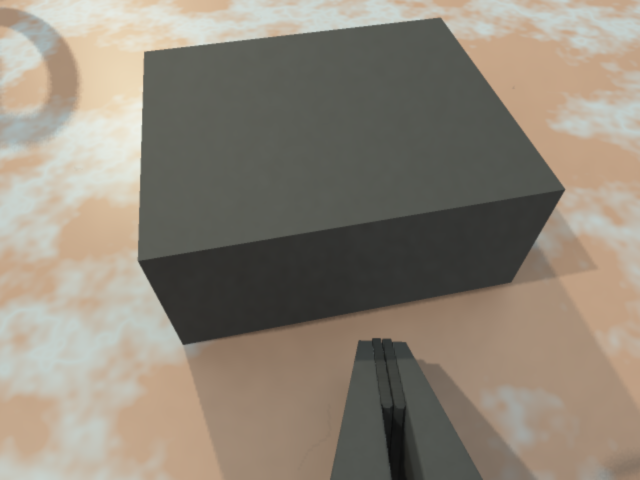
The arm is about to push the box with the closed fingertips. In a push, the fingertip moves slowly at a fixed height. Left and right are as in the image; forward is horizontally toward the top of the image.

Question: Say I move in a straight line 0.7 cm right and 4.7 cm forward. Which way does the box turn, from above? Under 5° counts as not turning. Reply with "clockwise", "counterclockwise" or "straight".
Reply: counterclockwise

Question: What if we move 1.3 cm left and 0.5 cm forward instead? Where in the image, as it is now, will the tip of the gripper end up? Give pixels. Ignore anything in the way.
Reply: (317, 349)
